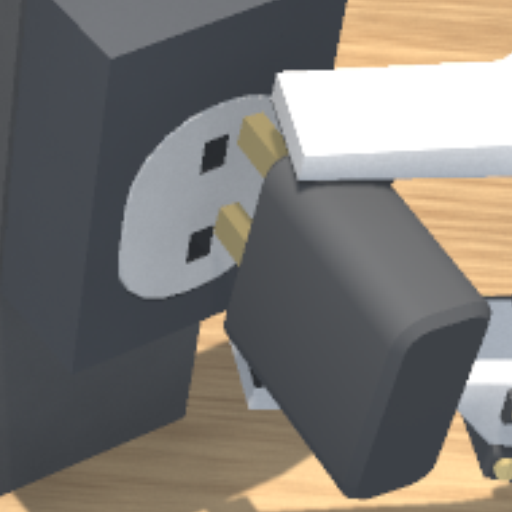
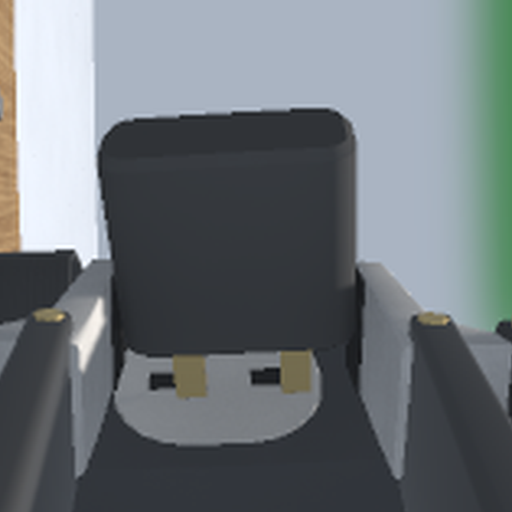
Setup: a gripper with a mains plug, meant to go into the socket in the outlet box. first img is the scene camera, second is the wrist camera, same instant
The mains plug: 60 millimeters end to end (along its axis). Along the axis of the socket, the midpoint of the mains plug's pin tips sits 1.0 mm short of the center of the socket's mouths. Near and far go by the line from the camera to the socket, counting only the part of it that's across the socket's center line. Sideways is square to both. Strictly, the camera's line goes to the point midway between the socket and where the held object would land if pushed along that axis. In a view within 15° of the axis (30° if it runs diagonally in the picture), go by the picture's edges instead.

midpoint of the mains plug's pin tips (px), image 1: (236, 171)
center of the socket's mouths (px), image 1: (207, 200)
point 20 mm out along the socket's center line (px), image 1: (273, 269)
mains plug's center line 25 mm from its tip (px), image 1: (309, 266)
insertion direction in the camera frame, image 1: [-0.51, -0.62, 0.59]
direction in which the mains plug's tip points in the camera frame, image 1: [-0.44, -0.68, 0.59]
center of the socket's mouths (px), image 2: (217, 378)
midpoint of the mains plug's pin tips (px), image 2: (244, 390)
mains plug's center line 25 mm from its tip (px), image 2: (237, 294)
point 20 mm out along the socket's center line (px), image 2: (215, 309)
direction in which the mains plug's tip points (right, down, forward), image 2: [0.08, 0.83, 0.55]
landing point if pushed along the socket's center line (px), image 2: (244, 394)
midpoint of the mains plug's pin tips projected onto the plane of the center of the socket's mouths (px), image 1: (233, 168)

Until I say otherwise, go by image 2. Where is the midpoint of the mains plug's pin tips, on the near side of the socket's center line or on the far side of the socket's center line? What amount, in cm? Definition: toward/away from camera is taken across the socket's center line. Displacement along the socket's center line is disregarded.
0.46 cm to the near side

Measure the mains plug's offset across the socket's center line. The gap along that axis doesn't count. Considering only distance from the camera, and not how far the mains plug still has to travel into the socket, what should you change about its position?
Move it farther from the camera

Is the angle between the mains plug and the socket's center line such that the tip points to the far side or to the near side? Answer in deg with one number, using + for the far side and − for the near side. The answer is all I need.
-5

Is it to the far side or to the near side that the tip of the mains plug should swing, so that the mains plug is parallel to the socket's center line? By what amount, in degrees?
5° to the far side

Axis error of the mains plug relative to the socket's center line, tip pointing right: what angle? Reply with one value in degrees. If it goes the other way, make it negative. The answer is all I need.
3

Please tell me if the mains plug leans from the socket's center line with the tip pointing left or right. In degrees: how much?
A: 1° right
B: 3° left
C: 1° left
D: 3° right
D
